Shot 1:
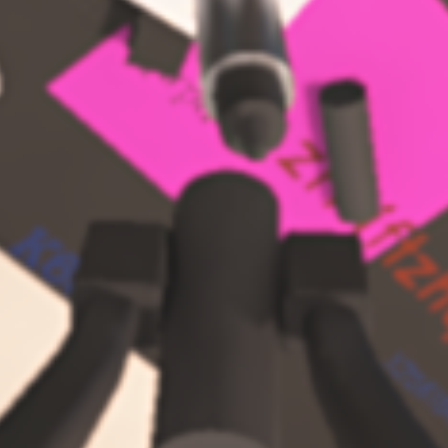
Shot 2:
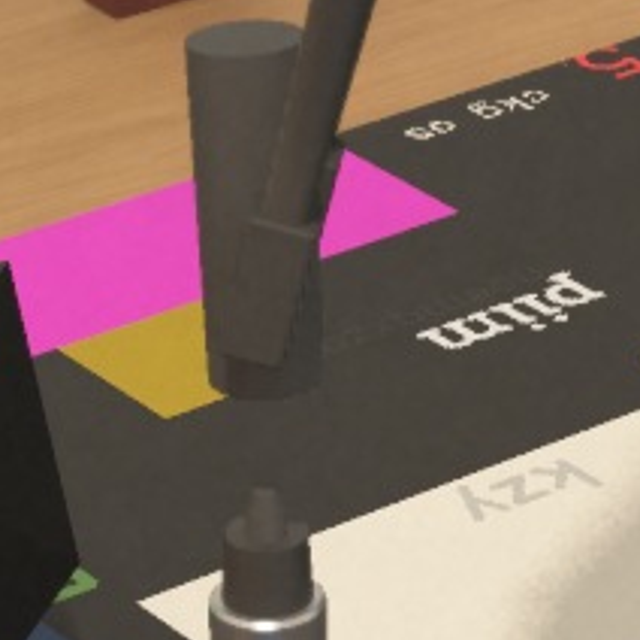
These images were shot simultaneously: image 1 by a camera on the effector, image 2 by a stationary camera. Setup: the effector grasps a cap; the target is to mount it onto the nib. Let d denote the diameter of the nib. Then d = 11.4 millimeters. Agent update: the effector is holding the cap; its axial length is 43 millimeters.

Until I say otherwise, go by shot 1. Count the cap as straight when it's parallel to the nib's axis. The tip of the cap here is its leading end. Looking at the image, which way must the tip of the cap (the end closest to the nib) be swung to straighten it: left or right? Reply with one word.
left

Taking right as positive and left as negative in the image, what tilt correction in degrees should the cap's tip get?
-6°

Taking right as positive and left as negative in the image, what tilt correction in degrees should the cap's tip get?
-6°

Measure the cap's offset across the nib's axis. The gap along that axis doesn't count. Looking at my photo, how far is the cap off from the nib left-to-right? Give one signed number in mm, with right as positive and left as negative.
-4.9 mm

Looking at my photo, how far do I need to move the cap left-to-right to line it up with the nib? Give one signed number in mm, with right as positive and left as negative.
+4.9 mm

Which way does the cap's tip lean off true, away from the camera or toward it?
Toward

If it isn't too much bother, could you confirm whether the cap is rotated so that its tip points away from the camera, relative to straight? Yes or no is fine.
No
